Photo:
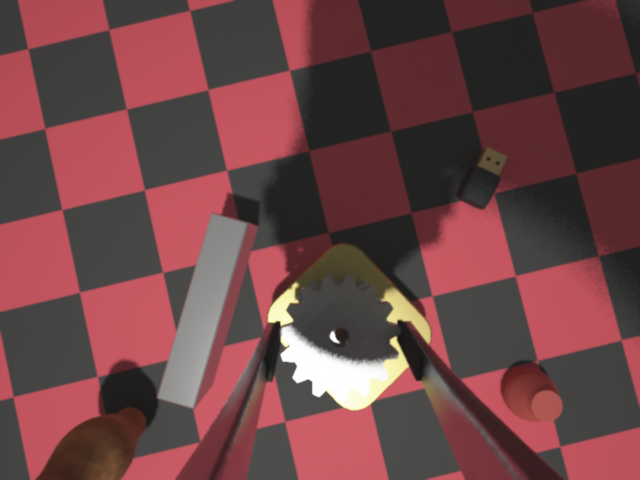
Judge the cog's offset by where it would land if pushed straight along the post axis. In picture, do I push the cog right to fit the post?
Yes
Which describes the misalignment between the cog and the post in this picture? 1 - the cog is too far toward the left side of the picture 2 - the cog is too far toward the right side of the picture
1
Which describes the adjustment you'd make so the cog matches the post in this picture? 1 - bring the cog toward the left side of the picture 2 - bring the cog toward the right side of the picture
2
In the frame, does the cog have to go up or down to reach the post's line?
It has to go down in the frame.
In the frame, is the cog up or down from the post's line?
It's up from the line in the frame.
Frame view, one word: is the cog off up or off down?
up
